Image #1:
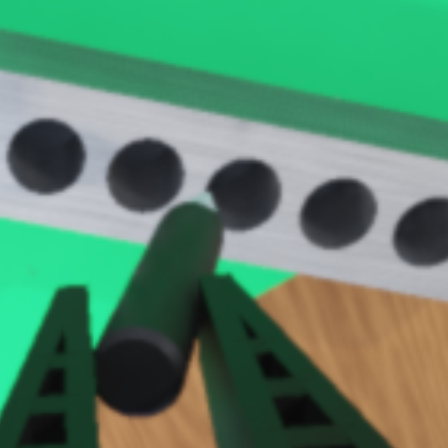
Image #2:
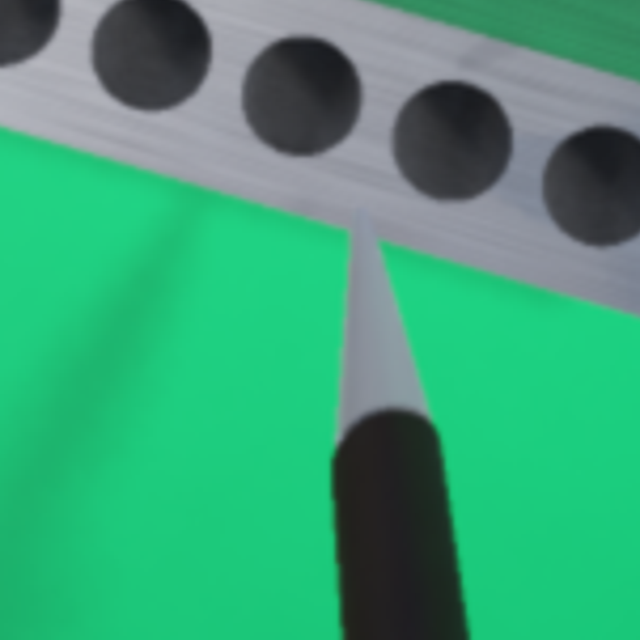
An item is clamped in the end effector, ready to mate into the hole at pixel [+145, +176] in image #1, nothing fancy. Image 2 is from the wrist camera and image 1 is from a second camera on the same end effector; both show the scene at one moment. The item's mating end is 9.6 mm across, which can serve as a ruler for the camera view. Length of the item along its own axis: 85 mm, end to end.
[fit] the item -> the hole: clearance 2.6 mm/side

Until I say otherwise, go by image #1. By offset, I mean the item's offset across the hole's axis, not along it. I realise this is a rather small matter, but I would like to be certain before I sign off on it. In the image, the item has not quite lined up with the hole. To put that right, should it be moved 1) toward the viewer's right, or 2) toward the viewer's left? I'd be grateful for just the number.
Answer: 2

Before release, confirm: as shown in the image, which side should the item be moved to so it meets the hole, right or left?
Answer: Left

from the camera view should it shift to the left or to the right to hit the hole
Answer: to the left

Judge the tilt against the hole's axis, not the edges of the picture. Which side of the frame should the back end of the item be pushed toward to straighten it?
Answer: Right

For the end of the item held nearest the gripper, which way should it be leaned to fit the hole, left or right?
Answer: right

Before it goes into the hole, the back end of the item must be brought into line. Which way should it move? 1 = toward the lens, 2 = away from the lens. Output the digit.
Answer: 2
